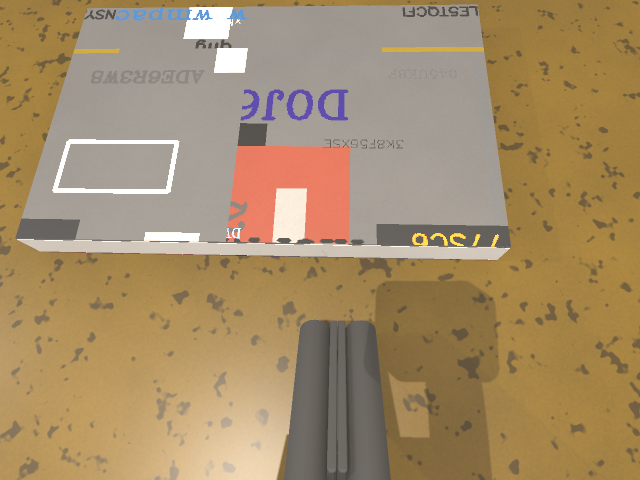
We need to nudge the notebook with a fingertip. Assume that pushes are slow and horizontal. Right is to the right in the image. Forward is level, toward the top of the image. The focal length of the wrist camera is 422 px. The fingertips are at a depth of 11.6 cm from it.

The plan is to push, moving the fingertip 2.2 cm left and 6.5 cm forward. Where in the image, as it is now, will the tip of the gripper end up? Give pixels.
[268, 142]

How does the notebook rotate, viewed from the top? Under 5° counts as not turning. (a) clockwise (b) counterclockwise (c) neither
c

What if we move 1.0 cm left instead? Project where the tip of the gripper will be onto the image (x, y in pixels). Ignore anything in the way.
[300, 341]

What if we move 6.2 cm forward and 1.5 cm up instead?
[334, 120]

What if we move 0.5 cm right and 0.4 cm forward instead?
[354, 328]

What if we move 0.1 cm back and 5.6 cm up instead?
[337, 296]

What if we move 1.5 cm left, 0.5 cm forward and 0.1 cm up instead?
[282, 322]
